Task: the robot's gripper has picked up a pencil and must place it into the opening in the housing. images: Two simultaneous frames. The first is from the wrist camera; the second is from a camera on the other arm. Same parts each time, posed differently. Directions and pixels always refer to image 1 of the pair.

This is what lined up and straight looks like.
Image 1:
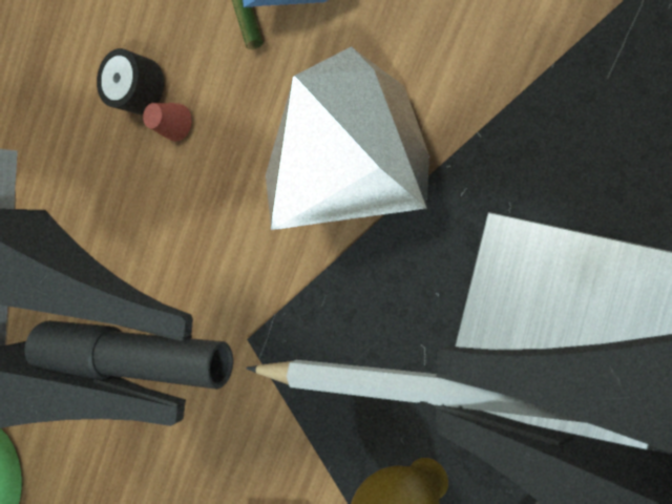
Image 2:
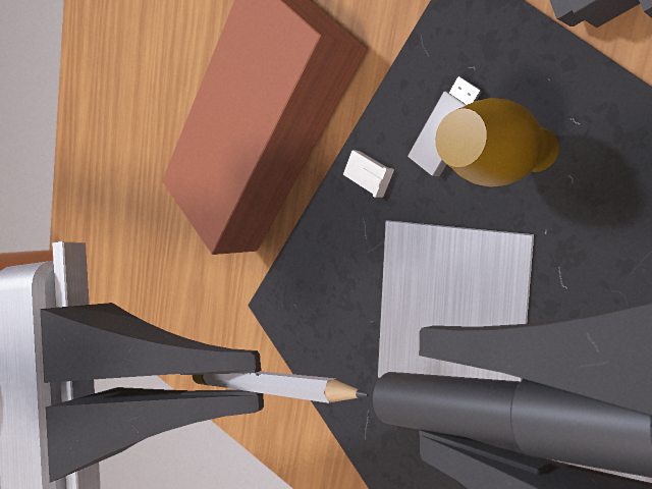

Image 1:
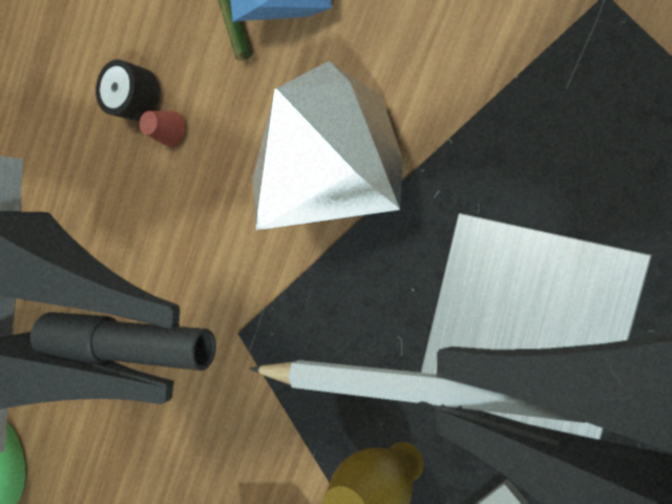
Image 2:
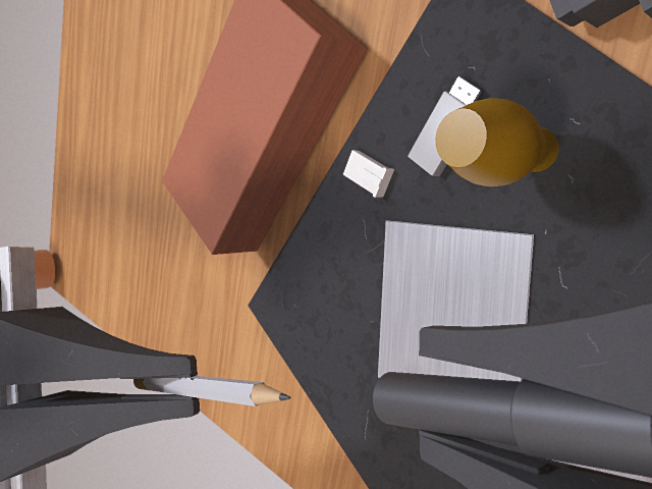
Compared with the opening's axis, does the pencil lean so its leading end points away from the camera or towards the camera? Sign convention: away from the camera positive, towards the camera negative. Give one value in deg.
2

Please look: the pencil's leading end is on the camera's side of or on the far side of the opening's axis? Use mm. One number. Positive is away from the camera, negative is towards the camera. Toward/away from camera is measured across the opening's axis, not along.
-13

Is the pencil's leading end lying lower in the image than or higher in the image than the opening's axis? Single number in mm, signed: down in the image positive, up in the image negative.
4

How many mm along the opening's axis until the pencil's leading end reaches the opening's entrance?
25 mm

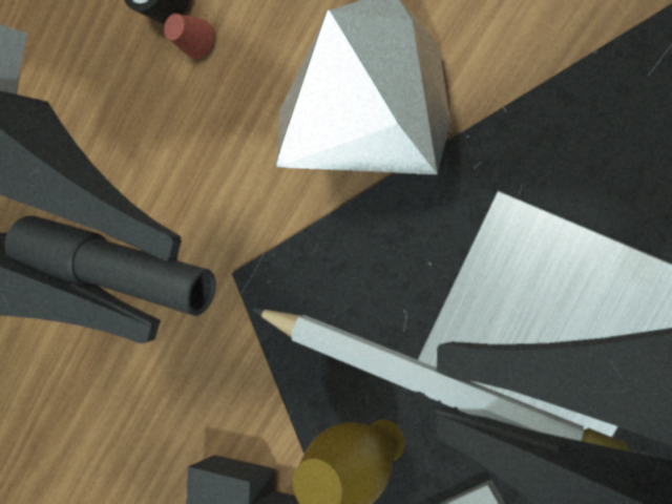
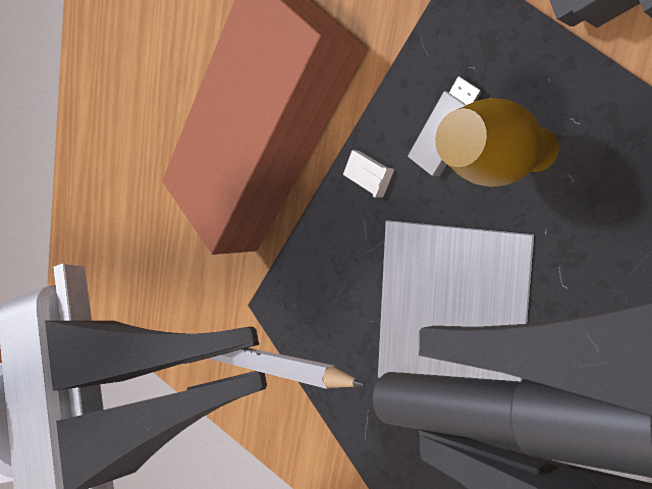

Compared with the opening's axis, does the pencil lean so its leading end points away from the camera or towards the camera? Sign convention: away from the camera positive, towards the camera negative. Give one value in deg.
-1

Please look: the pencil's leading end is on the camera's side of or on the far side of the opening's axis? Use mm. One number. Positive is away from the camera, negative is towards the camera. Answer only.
5

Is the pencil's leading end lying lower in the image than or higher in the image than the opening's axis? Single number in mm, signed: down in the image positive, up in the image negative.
0

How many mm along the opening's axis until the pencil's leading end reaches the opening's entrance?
14 mm

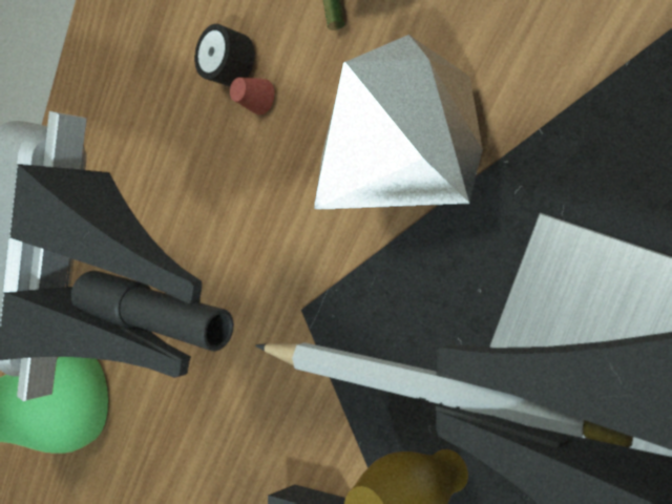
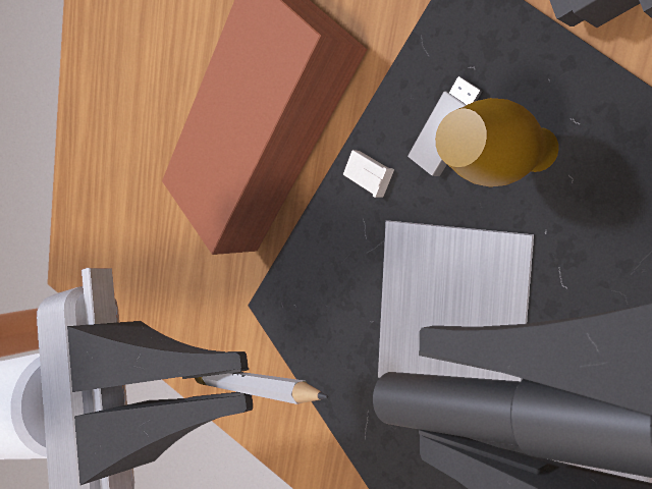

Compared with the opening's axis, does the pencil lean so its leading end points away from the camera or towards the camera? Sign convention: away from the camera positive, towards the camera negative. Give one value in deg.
-6

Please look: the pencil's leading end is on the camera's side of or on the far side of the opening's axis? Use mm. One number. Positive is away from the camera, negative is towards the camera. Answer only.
-5

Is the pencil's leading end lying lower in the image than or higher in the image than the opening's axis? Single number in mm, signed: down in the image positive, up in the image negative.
1

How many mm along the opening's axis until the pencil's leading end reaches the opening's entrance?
19 mm

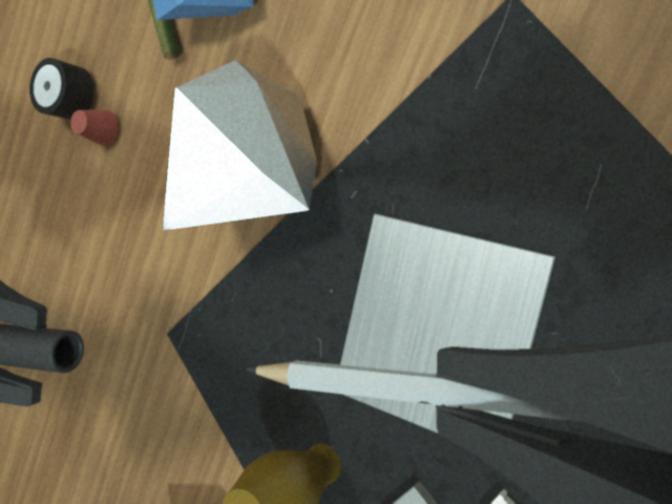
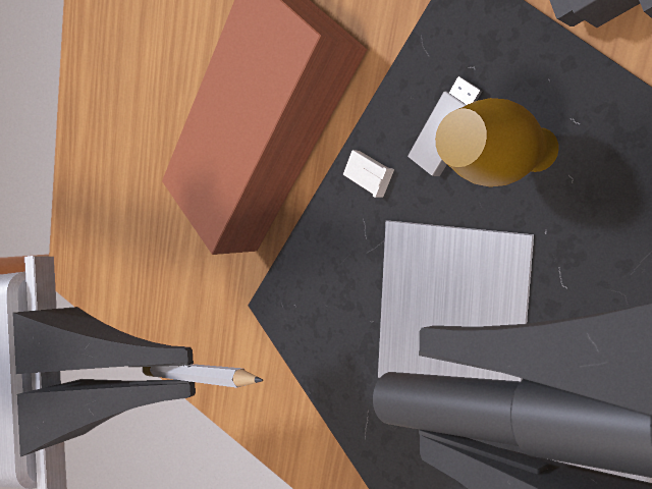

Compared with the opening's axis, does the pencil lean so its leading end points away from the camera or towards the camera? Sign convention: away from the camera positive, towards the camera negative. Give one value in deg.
0

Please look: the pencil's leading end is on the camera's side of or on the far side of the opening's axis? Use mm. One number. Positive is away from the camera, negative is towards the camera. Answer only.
2

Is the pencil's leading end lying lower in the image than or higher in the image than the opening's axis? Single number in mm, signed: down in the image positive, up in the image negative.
-1

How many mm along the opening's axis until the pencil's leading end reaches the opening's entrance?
62 mm
